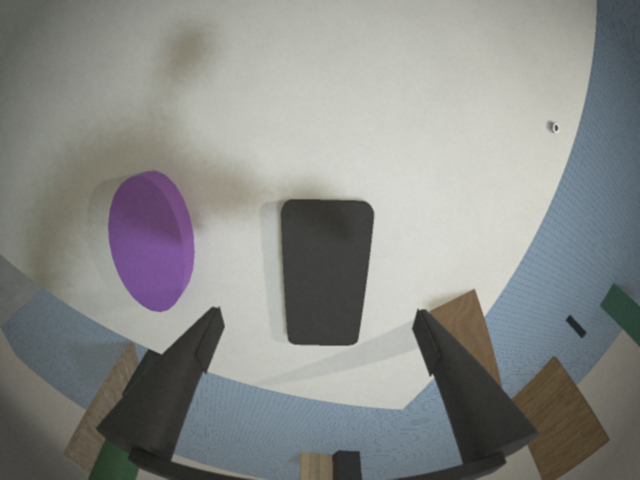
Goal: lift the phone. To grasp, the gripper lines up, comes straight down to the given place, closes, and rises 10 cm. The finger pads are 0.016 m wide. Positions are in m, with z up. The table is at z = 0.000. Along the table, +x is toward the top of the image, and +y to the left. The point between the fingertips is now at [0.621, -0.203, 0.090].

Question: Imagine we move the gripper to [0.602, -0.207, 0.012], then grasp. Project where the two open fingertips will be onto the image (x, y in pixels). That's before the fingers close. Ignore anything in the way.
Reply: [259, 274] and [388, 276]

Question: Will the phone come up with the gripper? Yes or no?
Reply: No

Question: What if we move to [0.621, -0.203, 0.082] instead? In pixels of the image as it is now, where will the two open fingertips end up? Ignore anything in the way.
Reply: [226, 307] and [410, 309]

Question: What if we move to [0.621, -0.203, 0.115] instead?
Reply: [209, 347] and [427, 349]

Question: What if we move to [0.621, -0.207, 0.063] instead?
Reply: [240, 290] and [408, 291]

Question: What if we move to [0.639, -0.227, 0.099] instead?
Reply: [255, 303] and [465, 300]

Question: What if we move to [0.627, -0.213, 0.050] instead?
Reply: [252, 272] and [413, 273]

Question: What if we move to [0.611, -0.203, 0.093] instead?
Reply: [224, 332] and [412, 334]

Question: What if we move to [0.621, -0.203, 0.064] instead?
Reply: [234, 291] and [403, 293]

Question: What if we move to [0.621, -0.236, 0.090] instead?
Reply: [279, 319] and [463, 314]
